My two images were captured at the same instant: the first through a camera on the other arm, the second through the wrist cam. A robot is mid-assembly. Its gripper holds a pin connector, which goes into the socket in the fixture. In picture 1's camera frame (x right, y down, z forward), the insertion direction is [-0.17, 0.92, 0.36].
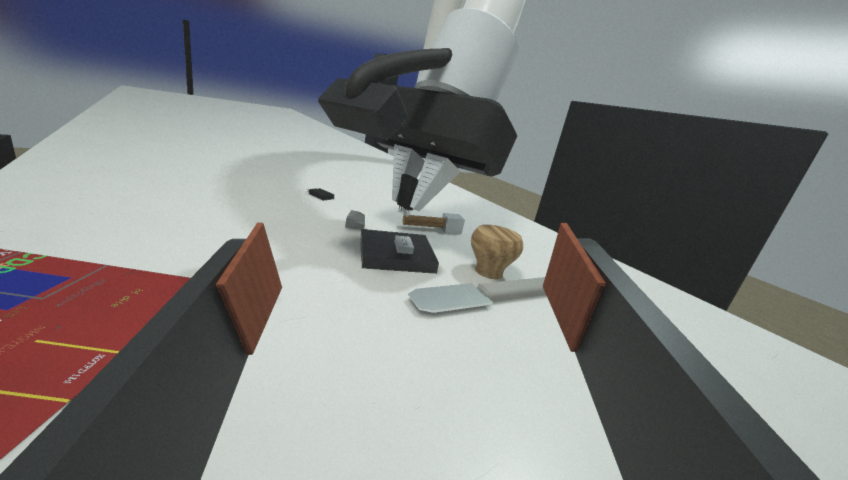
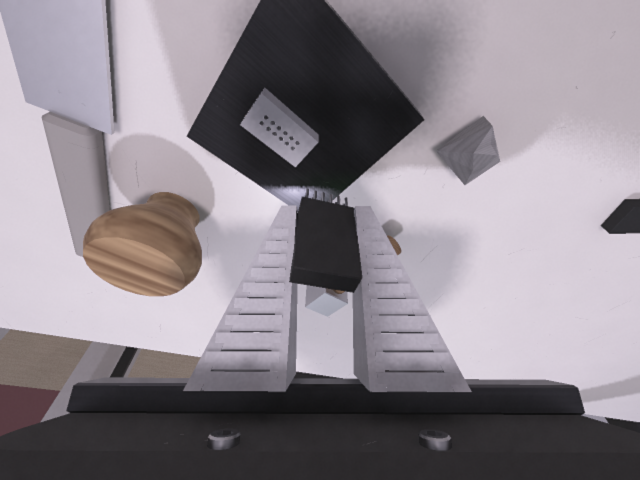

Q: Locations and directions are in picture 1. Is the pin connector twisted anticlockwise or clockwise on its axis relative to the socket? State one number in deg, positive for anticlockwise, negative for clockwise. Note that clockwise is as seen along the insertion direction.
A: 28
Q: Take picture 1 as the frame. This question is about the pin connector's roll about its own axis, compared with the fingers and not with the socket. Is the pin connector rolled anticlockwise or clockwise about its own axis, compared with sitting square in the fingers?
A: Clockwise
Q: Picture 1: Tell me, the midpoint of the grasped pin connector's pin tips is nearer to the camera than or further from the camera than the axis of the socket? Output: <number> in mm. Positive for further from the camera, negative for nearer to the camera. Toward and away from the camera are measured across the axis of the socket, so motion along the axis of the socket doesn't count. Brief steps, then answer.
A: Picture 1: tip at (404, 214), socket at (404, 241)
Picture 2: tip at (326, 197), socket at (279, 133)
Let g be the gap along the axis, d the offset away from picture 1's camera, and s the offset to the right in picture 1
s ≈ -4.2 mm
In picture 1 it looks 23.3 mm out along the axis: 0.93 g + 0.38 d = 23.3
In picture 2 it looks 19.5 mm across the axis (right is positive): 0.86 d - 0.51 s = 19.5
Solving: g = 16.8 mm, d = 20.2 mm
Final answer: 20.2
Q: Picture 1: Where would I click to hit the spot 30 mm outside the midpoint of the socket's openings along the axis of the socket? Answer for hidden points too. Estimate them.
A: (410, 207)
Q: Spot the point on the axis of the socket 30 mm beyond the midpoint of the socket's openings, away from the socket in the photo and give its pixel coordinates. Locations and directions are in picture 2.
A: (265, 183)
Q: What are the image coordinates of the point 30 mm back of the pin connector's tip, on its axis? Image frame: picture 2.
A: (325, 270)
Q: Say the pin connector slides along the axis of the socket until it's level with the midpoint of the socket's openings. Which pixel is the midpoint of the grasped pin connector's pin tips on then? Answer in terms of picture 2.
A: (326, 170)
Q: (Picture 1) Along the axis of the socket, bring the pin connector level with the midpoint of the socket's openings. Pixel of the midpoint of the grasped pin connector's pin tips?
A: (401, 232)
